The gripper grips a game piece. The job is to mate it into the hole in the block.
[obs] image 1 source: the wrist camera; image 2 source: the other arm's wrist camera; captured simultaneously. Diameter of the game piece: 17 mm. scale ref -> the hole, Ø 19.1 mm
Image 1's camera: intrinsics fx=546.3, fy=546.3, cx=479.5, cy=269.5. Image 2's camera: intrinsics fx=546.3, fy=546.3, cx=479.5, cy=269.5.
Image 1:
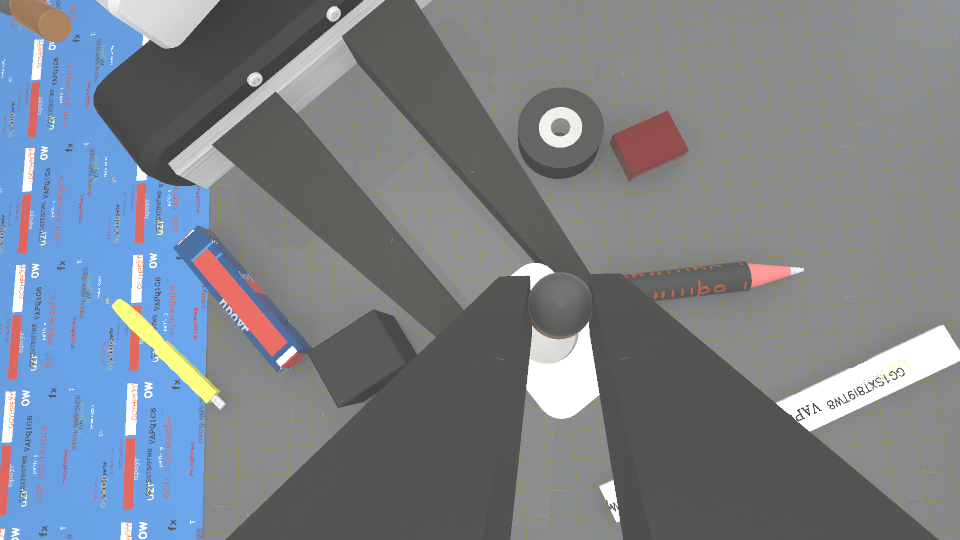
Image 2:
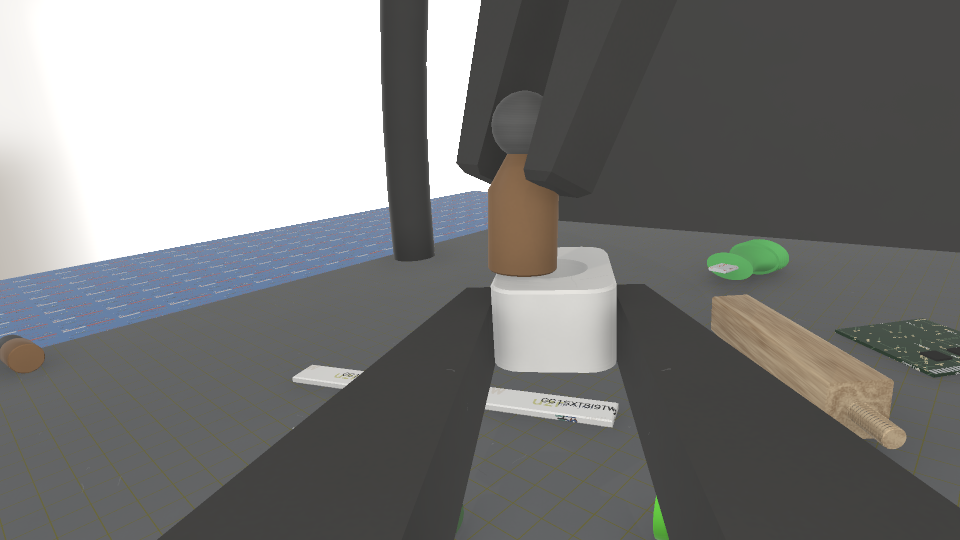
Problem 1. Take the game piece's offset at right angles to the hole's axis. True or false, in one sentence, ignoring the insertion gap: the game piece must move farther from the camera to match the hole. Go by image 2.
True, it must move farther from the camera.
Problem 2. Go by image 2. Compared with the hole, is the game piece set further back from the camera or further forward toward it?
Further forward
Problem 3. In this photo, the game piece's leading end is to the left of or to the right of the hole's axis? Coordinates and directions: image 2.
Left
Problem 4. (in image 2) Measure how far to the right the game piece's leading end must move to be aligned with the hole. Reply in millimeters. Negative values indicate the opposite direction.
+7
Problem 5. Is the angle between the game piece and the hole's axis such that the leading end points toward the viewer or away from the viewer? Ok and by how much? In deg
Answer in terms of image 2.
Toward, 2 degrees
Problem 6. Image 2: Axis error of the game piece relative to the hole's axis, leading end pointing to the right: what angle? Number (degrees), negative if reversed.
-3
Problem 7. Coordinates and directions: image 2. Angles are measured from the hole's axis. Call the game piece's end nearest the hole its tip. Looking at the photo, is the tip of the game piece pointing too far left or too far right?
It's pointing too far left.
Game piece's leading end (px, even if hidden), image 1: (556, 309)
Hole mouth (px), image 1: (546, 331)
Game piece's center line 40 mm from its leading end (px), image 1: (561, 303)
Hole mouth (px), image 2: (549, 267)
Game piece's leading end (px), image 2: (522, 269)
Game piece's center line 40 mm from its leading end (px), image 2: (524, 100)
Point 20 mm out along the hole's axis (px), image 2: (547, 188)
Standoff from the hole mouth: 1 mm
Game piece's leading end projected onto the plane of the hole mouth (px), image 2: (522, 271)
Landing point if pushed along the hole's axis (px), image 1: (556, 309)
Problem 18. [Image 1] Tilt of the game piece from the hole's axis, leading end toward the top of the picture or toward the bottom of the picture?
Up
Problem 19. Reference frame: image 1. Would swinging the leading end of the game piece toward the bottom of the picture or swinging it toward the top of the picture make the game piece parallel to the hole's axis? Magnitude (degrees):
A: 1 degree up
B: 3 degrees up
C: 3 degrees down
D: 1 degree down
C
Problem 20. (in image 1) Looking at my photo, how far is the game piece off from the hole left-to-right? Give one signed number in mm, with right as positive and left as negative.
+3 mm
